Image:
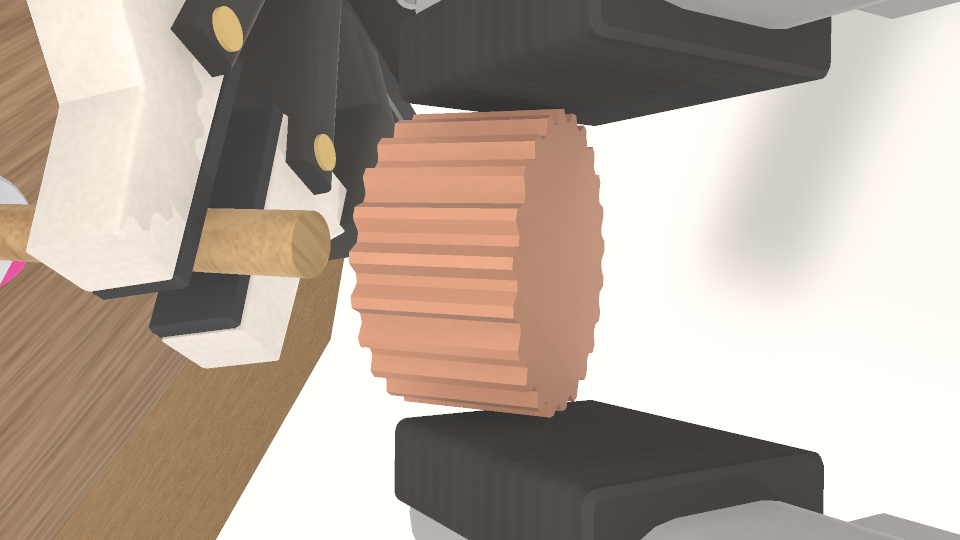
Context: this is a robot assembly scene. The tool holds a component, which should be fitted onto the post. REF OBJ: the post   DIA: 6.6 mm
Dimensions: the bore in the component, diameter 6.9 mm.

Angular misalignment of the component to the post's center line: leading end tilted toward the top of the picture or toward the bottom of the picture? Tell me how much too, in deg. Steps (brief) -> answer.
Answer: Leading end at [424, 258]
10 mm back along its center line: [525, 262]
If it were straight, that would be at [525, 263]
The difference has a component of 0.8 px toward the top of the picture
At about 11.24 px/mm, that's 0.8 / 11.24 = 0.1 mm
Its tail end leans asin(0.1 / 10) = 1° that way, so its leading end points toward the bottom of the picture
Final answer: down, 1°
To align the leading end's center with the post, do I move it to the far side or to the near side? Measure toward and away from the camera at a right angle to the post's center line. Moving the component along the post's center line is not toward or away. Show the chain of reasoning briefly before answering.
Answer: Leading end at [424, 258], post at [311, 244]
Gap along the axis ≈ 11.4 mm
Pushed straight on, it lands at [321, 254]
Its miss has a component of 10.4 px to the far side
Scale that way ≈ 5.83 px/mm
Offset = 10.4 / 5.83 = 1.8 mm
Final answer: near side
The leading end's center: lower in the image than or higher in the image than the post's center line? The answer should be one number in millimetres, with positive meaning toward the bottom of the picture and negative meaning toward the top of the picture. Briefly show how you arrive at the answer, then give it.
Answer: Leading end at [424, 258], post at [311, 244]
Gap along the axis ≈ 11.4 mm
Pushed straight on, it lands at [321, 254]
Its miss has a component of 9.0 px toward the bottom of the picture
Scale that way ≈ 10.2 px/mm
Offset = 9.0 / 10.2 = 0.9 mm
Final answer: 0.9
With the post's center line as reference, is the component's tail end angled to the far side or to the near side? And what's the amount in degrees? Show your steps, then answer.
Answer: Leading end at [424, 258]
10 mm back along its center line: [525, 262]
If it were straight, that would be at [525, 263]
The difference has a component of 0.1 px to the far side
At about 3.82 px/mm, that's 0.1 / 3.82 = 0.0 mm
Its tail end leans asin(0.0 / 10) = 0° that way
Final answer: 0°
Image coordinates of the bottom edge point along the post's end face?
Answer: [310, 278]
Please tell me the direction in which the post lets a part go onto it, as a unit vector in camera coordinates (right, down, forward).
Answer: [-0.92, -0.05, 0.39]
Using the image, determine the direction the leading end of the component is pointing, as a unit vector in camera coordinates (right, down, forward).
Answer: [-0.92, -0.04, 0.39]
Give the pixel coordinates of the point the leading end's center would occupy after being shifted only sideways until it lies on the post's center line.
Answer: [416, 248]
